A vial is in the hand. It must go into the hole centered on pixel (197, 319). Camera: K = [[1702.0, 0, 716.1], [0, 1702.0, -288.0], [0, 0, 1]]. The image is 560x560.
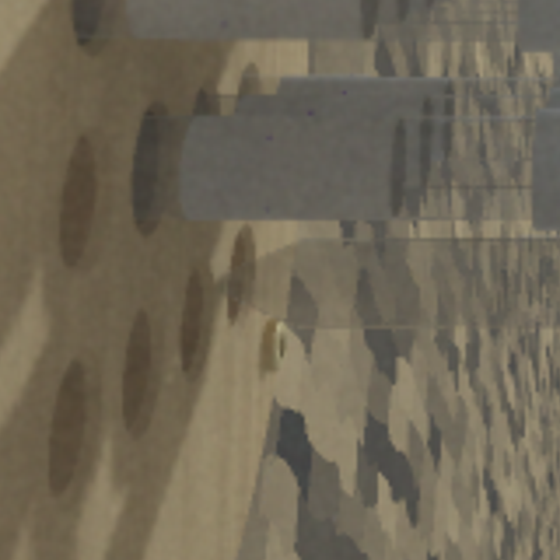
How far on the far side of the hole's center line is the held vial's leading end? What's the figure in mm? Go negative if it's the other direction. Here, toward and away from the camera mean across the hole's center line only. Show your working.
Tip at (224, 283), hole at (197, 319)
Gap along the axis ≈ 0.2 mm
Pushed straight in, it lands at (222, 283)
Its miss has a component of 21.5 px farther from the camera
Scale that way ≈ 2.59 px/mm
Offset = 21.5 / 2.59 = 8.3 mm
Answer: 8.3

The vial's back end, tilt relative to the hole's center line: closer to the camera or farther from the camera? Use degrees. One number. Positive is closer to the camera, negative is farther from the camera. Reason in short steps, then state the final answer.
If it were straight, the vial would be seen about 76° from end-on
It's seen about 75° from end-on
Its back end leans 76 - 75 = 1° closer to the camera, so its tip points farther from the camera
Answer: 1
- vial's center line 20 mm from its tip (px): (423, 282)
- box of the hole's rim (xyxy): [183, 265, 211, 373]
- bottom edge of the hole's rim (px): (192, 373)
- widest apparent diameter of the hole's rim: 109 px
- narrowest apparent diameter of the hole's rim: 26 px
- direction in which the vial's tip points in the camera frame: [-1.00, 0.00, 0.00]
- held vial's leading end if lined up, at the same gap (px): (199, 319)
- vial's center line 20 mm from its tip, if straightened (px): (424, 284)
